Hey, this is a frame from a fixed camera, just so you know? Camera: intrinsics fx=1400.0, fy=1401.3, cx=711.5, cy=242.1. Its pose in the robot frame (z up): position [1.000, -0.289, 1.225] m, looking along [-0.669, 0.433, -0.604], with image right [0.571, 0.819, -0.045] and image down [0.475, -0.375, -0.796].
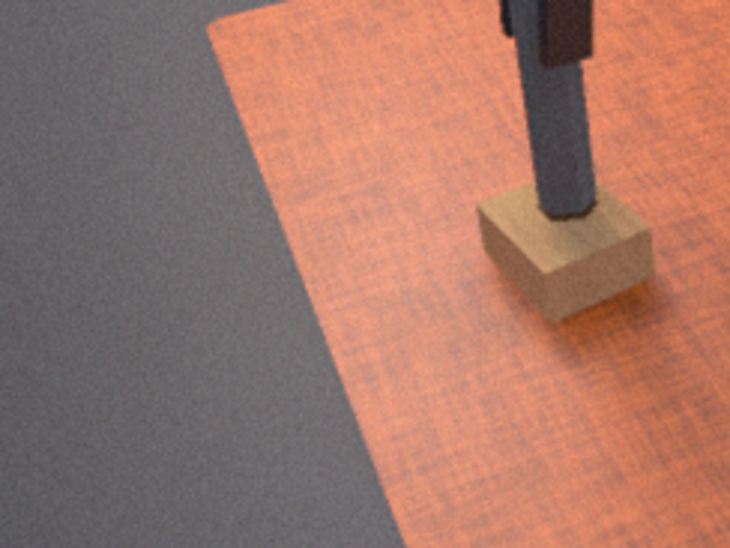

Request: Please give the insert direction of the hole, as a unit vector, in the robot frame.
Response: [0.00, 0.00, -1.00]
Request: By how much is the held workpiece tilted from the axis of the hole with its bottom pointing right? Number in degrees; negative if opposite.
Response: 0
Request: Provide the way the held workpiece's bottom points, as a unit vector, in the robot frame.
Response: [0.00, 0.00, -1.00]
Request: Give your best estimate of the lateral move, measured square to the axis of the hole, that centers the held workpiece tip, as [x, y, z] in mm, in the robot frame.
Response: [0.0, 0.0, 0.0]
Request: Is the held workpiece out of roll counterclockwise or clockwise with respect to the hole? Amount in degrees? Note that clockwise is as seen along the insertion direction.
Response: 0°
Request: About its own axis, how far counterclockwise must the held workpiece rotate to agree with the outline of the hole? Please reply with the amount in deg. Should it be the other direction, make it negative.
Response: 0
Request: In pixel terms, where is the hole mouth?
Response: (568, 203)
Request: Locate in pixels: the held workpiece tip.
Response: (567, 198)
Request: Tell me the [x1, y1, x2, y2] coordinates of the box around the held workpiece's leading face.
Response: [539, 182, 595, 214]
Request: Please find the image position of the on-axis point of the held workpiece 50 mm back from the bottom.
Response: (553, 94)
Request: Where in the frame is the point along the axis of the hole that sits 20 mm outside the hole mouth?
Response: (562, 163)
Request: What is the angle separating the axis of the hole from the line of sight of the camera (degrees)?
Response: 55°
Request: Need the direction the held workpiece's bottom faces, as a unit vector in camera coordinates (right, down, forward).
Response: [0.04, 0.79, 0.61]
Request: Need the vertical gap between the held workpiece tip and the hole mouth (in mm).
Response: 2.9 mm
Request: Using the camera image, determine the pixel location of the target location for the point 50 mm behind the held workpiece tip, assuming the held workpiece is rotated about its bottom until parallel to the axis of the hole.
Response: (553, 94)
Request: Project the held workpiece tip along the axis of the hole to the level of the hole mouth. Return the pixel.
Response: (568, 203)
